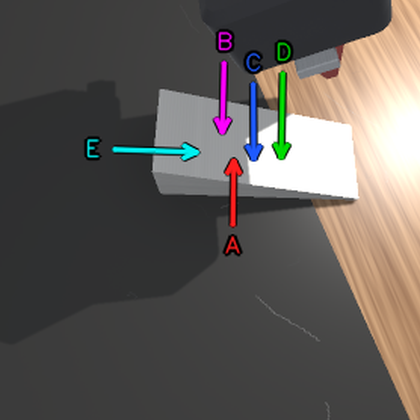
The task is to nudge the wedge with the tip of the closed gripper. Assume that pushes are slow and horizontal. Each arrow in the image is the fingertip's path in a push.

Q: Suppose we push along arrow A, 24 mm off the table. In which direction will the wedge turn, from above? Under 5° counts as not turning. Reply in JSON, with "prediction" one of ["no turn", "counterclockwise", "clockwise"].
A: {"prediction": "no turn"}
